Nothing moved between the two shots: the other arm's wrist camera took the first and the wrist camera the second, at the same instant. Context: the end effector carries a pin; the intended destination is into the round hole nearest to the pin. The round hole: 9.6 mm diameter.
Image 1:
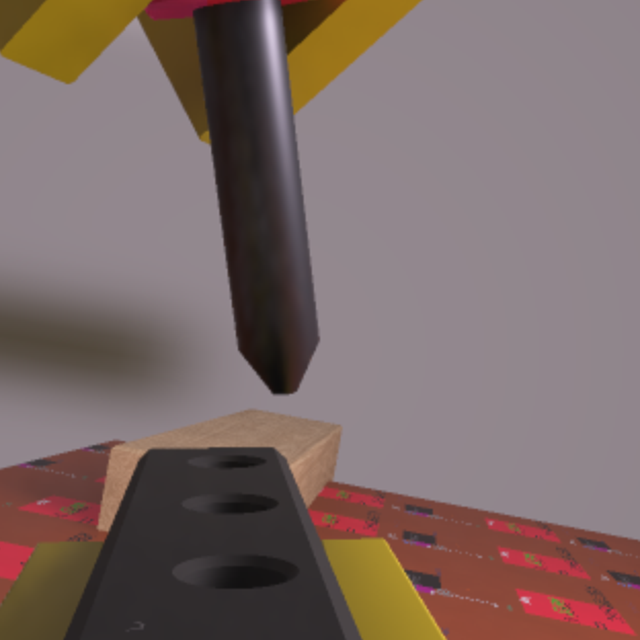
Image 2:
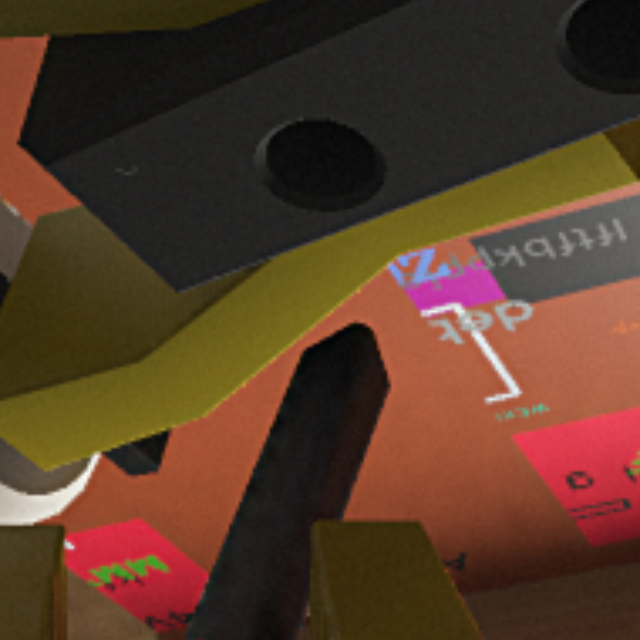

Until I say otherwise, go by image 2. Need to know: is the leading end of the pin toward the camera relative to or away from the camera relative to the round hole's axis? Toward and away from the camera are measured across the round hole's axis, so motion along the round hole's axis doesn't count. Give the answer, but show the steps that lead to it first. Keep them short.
Image 2: tip at (360, 332), round hole at (320, 166)
Image 1: tip at (284, 391), round hole at (235, 570)
Let g be the gap along the axis, d the offset away from image 2's camera, and s the offset to the right in image 2
s ≈ 5.0 mm
In image 2 it looks 12.7 mm out along the axis: 0.73 g + 0.69 d - 0.02 s = 12.7
In image 1 it looks 16.1 mm out along the axis: 0.96 g - 0.16 d + 0.21 s = 16.1
Solving: g = 16.0 mm, d = 1.7 mm
Answer: away
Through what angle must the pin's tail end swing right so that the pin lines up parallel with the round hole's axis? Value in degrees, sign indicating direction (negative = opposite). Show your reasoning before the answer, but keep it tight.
Tip at (360, 332)
20 mm back along its center line: (281, 534)
If it were straight, that would be at (337, 548)
The difference has a component of 56.7 px left
At about 13.78 px/mm, that's 56.7 / 13.78 = 4.1 mm
Its tail end leans asin(4.1 / 20) = 12° that way, so its tip points right
Answer: +12
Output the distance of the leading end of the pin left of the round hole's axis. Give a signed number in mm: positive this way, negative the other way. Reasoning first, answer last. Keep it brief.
Tip at (360, 332), round hole at (320, 166)
Gap along the axis ≈ 15.9 mm
Pushed straight in, it lands at (376, 188)
Its miss has a component of 58.3 px right
Scale that way ≈ 11.67 px/mm
Offset = 58.3 / 11.67 = 5.0 mm
Answer: -5.0
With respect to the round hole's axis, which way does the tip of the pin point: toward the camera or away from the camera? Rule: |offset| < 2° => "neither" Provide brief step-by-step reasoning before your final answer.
If it were straight, the pin would be seen about 52° from end-on
It's seen about 52° from end-on
Its tail end leans 52 - 52 = 0°
Answer: neither
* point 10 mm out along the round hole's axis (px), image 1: (235, 460)
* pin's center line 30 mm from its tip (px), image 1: (242, 54)
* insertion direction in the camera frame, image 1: [0.00, 1.00, 0.06]
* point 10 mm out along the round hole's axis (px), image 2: (307, 254)
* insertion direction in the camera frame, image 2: [0.11, -0.75, 0.66]
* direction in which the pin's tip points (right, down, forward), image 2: [0.32, -0.70, 0.64]
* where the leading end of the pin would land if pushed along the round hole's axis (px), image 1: (284, 561)
